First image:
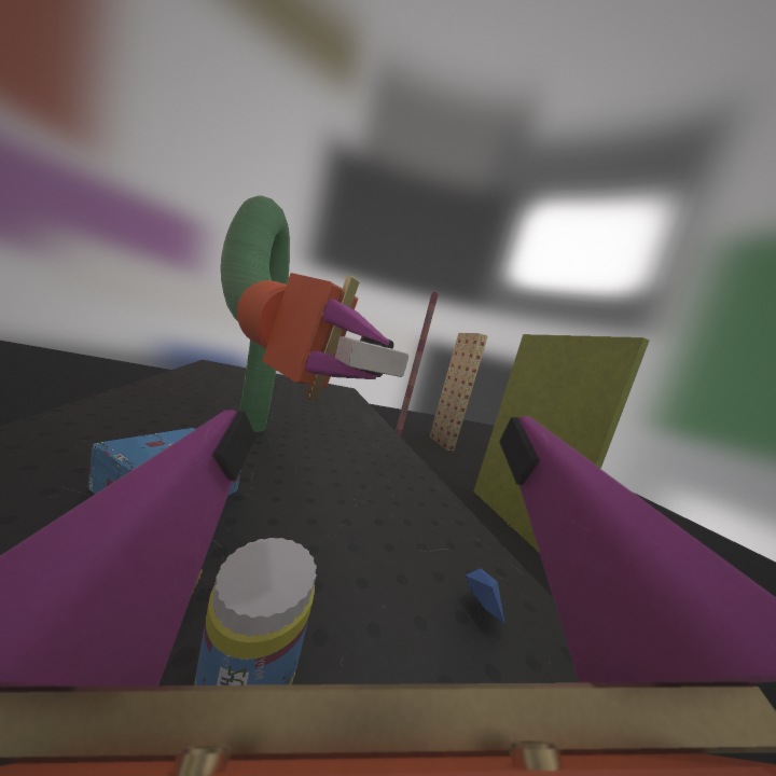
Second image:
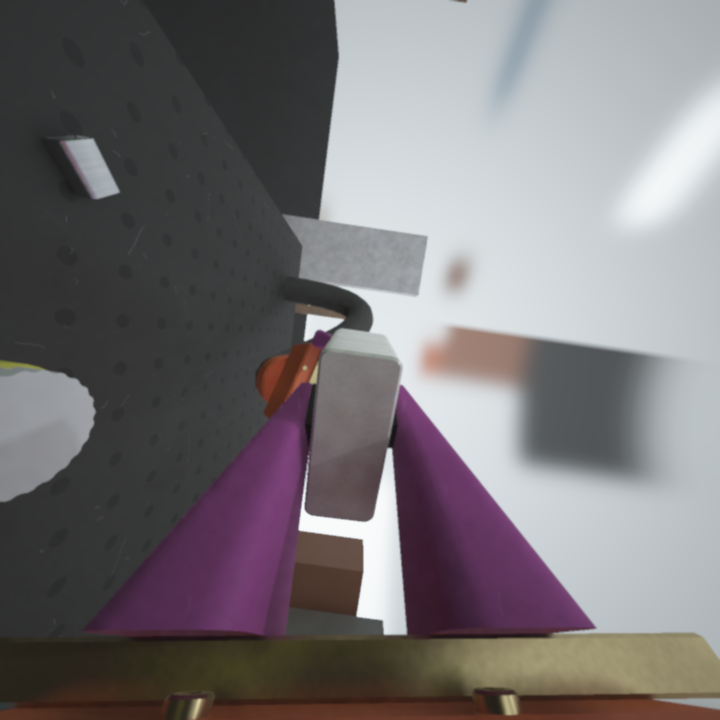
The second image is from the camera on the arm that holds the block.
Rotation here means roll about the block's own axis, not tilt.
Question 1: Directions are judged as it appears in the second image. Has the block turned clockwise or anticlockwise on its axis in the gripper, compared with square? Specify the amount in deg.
6° clockwise
